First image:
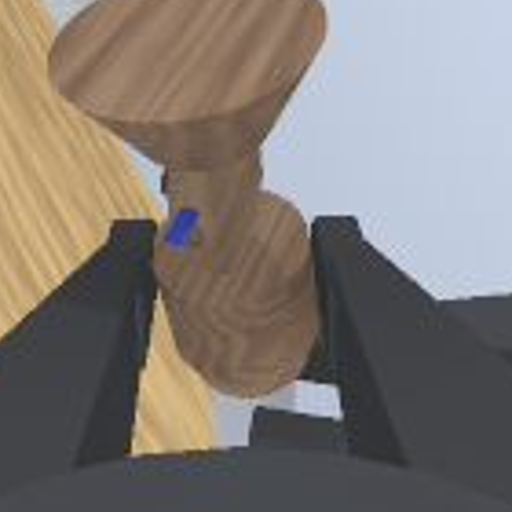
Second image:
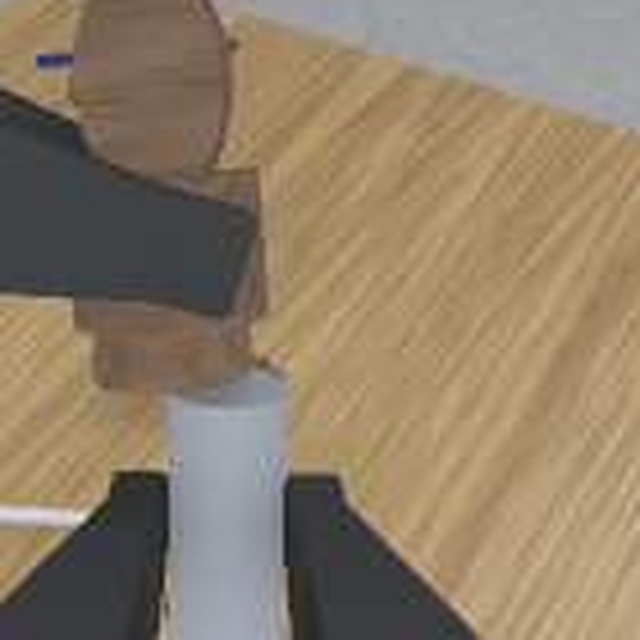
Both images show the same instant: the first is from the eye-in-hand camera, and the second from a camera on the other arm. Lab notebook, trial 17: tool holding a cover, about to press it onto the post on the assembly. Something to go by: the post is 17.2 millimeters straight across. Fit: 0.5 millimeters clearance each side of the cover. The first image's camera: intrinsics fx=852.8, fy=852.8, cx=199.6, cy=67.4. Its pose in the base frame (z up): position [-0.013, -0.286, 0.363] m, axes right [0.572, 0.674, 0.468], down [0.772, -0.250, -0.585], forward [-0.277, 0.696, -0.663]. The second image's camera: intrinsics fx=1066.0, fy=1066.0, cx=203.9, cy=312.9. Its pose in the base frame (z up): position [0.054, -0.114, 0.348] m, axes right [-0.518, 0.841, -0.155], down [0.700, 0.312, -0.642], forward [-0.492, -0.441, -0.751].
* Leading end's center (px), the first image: [251, 347]
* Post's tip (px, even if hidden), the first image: [253, 324]
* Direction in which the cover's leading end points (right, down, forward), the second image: [0.07, 0.98, 0.17]
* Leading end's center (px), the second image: [176, 374]
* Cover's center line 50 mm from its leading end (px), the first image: [208, 143]
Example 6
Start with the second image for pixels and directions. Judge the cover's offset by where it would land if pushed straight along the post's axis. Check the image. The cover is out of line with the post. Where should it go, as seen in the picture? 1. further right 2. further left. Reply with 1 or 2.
1
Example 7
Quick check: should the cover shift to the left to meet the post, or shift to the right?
It should shift to the right.
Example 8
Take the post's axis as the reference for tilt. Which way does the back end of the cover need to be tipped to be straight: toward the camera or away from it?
The back end needs to be tipped toward the camera.
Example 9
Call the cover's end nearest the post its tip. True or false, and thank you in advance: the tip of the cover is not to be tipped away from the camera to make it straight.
False
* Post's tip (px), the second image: [227, 386]
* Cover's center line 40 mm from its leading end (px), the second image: [153, 86]
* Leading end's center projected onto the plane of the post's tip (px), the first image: [251, 354]
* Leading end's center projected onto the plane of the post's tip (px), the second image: [176, 387]
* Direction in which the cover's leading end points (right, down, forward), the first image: [0.17, 0.82, 0.55]
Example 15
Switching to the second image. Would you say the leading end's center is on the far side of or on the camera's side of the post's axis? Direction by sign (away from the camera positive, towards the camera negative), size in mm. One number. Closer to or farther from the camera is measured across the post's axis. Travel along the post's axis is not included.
-0.5
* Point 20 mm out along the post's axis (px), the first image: [253, 248]
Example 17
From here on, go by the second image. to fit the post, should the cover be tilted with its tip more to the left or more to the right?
left
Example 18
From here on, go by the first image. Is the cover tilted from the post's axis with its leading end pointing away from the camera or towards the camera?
Away
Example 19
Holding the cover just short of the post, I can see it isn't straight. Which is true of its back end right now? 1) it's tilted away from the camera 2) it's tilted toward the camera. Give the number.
2
